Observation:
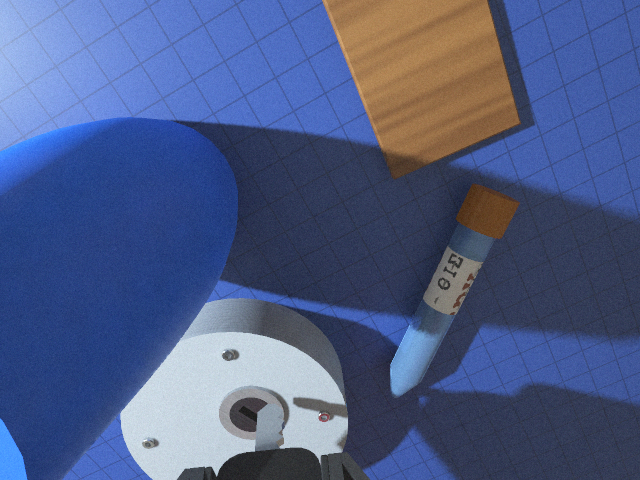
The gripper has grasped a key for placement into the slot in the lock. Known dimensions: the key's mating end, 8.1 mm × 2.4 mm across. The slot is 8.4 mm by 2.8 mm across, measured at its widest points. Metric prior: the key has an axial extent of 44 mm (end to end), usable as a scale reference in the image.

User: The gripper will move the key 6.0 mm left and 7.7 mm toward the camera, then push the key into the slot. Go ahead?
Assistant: Not yet. That move goes the wrong way. Tilt the key's back end 3° left, pivoting on its tip. Turn it 43° clockwise, as seen from its back end. Shift the key 6.0 mm left and 7.7 mm away from the camera. Then guide it straight in.
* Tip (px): (271, 407)
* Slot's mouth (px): (251, 414)
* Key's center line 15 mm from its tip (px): (270, 445)
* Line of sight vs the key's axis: 41°
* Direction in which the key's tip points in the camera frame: [-0.08, -0.35, 0.93]
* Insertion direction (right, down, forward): [-0.03, -0.36, 0.93]
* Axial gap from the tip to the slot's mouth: 4.1 mm
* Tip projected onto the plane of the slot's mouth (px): (272, 397)
